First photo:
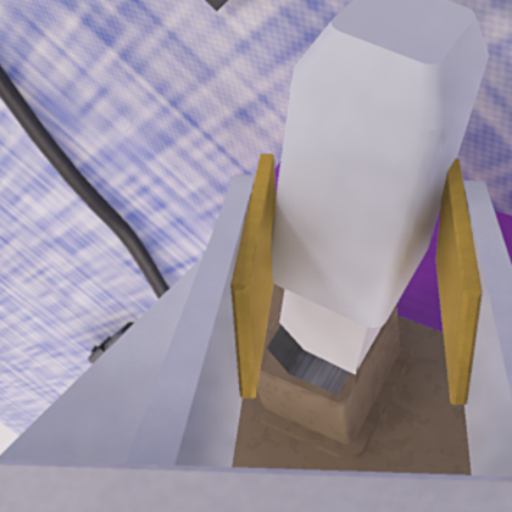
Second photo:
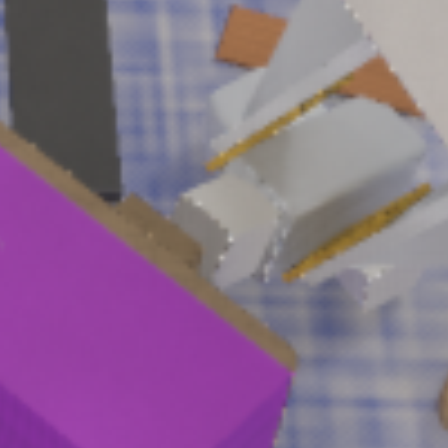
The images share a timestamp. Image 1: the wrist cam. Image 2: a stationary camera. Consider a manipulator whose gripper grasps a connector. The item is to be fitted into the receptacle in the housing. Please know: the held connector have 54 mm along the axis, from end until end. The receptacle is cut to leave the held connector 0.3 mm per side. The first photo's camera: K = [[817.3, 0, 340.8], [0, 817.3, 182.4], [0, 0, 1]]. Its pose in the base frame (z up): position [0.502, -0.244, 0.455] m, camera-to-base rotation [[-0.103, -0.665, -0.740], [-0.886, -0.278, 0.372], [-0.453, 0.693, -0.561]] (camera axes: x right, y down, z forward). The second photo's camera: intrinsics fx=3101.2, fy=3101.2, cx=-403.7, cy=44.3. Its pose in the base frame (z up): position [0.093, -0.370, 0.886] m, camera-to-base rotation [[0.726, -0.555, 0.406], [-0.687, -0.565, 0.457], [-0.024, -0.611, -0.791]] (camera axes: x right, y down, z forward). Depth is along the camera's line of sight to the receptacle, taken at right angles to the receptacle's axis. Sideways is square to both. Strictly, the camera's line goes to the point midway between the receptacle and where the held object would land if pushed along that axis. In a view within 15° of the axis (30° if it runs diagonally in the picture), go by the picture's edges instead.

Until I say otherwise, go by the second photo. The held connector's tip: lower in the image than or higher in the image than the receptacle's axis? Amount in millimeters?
lower, 3 mm
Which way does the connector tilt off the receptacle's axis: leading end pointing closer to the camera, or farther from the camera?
closer
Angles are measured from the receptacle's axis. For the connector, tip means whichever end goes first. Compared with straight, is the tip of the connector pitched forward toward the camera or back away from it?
The tip is pitched forward toward the camera.
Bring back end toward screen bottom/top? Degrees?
Toward screen top, 13.4°
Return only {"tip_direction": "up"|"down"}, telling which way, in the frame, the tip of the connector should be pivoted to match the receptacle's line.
{"tip_direction": "down"}
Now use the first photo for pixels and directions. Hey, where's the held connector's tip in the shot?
(336, 316)
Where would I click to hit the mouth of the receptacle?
(323, 333)
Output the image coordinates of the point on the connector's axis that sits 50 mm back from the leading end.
(398, 48)
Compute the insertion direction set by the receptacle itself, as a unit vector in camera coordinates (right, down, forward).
[0.10, 0.67, 0.74]
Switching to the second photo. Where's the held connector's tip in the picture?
(194, 241)
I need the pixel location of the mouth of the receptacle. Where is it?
(161, 249)
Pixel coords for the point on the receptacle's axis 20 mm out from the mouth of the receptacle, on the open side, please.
(229, 188)
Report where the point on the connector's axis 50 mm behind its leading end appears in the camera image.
(378, 156)
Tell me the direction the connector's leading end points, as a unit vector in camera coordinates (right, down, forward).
[-0.82, 0.30, -0.48]
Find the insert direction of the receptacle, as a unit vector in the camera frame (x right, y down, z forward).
[-0.73, 0.56, -0.41]
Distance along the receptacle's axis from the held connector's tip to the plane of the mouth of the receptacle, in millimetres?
6 mm
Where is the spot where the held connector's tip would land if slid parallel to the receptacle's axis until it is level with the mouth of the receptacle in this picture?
(173, 260)
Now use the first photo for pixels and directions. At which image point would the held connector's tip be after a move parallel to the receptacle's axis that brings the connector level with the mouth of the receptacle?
(340, 336)
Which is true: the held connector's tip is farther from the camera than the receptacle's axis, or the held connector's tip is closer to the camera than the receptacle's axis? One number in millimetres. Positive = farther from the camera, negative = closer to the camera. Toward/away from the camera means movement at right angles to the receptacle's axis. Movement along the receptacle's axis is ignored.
-1
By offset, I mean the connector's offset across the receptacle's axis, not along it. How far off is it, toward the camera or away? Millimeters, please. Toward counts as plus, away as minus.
+1 mm
